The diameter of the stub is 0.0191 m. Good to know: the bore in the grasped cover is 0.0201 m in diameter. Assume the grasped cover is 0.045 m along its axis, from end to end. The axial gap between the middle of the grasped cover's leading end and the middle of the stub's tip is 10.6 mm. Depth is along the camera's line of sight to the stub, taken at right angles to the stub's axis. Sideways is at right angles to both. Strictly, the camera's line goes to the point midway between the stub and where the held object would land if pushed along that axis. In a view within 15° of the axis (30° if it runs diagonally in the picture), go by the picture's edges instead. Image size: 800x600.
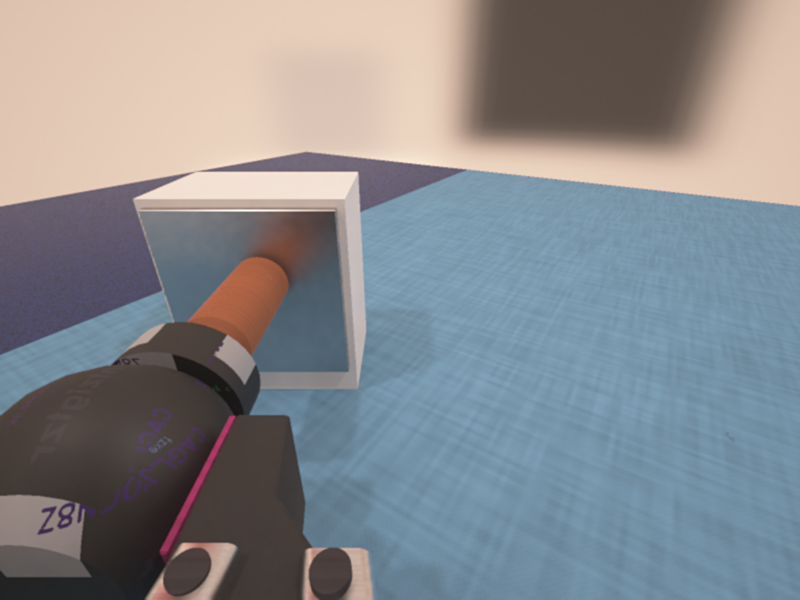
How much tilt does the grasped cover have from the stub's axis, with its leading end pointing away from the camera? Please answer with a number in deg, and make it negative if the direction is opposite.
0

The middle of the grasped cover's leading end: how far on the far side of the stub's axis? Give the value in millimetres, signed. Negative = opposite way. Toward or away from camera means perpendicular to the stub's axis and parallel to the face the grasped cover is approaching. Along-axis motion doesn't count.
-2.0

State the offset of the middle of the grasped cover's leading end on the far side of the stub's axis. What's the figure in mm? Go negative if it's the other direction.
-2.0

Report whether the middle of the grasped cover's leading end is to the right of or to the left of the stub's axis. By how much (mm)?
right, 0.4 mm
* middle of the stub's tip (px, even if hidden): [211, 352]
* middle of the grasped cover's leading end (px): [197, 374]
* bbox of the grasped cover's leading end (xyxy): [132, 321, 260, 419]
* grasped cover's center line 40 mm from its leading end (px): [74, 548]
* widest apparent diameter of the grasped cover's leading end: 133 px
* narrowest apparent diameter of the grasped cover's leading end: 92 px
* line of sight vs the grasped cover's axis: 47°
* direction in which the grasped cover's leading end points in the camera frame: [0.00, -0.47, 0.88]
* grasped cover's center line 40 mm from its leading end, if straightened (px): [74, 549]
